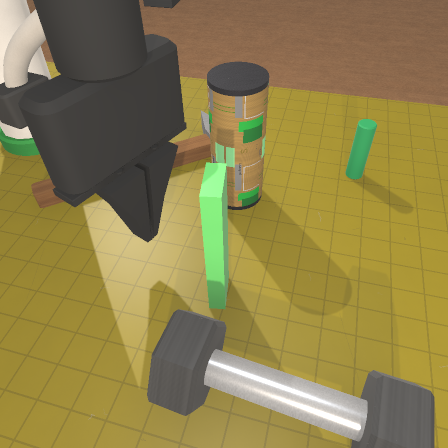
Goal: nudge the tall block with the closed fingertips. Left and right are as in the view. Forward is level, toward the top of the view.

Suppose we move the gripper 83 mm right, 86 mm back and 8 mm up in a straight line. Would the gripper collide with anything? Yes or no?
Yes
